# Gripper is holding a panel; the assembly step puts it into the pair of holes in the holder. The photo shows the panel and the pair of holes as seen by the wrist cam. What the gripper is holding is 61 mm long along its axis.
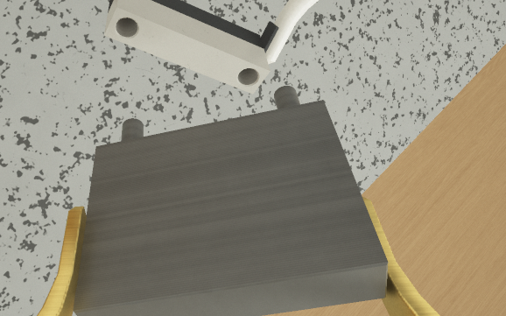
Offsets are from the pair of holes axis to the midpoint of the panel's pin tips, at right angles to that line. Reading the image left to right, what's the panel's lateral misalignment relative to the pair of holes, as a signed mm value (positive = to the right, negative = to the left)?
+3.6 mm
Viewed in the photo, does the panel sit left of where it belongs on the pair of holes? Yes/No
No
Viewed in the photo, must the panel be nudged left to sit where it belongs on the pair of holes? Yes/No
Yes
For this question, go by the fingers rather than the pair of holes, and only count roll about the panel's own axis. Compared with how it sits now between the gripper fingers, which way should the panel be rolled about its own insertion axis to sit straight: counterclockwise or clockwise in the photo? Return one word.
clockwise
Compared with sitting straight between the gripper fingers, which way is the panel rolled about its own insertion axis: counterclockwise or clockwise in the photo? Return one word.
counterclockwise
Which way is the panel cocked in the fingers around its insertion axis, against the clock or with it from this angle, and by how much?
Against the clock, 13°
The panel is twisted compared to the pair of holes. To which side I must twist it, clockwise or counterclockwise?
Clockwise
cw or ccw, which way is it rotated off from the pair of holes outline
ccw
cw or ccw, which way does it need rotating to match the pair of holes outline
cw
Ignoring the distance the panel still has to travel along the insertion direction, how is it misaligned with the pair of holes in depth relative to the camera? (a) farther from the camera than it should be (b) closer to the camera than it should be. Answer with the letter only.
a
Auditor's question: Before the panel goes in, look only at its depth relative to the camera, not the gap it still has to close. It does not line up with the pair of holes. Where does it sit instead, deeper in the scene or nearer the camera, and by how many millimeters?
Deeper in the scene, 1.8 mm
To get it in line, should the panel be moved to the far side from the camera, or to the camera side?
To the camera side, 1.8 mm.
